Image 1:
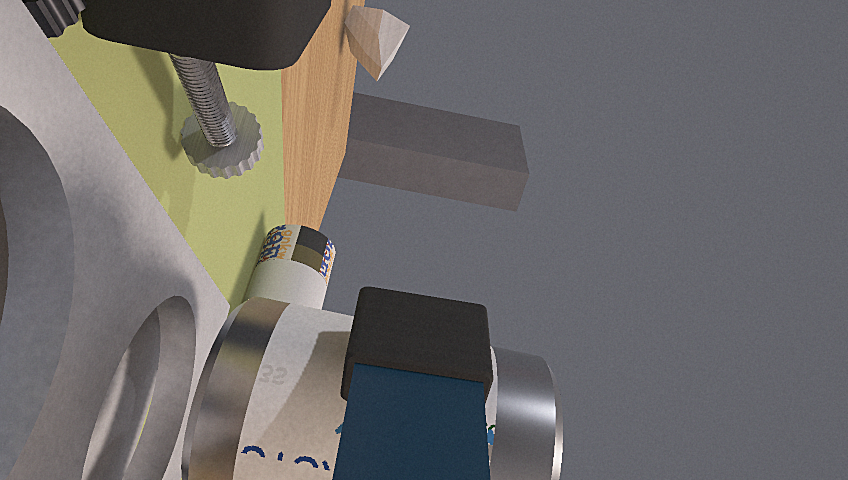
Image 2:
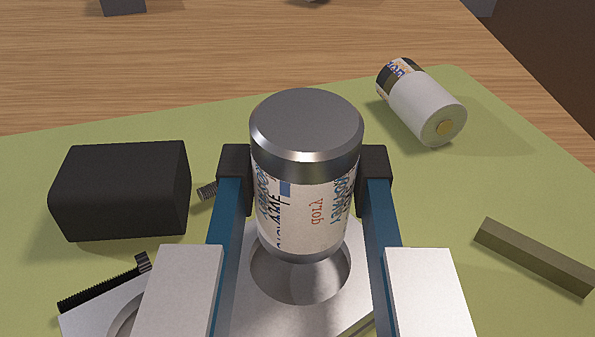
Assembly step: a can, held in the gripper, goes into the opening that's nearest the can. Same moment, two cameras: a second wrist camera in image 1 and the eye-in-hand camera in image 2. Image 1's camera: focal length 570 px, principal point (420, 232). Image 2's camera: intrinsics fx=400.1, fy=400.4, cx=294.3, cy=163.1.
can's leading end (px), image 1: (220, 392)
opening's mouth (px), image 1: (148, 420)
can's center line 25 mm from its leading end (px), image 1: (351, 419)
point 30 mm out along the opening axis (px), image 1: (319, 448)
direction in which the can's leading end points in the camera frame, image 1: [-0.98, -0.21, -0.03]
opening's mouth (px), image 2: (299, 258)
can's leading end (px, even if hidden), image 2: (301, 228)
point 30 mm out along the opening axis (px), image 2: (301, 211)
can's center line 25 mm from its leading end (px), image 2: (303, 189)
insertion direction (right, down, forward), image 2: [-0.01, 0.74, 0.67]
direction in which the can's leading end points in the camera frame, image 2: [-0.02, 0.71, 0.70]
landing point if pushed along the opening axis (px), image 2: (300, 241)
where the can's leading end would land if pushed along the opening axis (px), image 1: (169, 384)
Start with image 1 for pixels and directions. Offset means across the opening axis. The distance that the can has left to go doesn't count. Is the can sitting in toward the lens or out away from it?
out
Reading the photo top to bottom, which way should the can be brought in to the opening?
Toward the bottom
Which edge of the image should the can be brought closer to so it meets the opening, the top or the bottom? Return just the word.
bottom
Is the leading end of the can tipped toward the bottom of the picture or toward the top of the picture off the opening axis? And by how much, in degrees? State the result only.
2° up
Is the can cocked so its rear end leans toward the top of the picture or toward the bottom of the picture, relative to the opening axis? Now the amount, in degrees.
2° down
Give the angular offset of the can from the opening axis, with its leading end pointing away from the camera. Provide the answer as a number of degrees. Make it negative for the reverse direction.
1
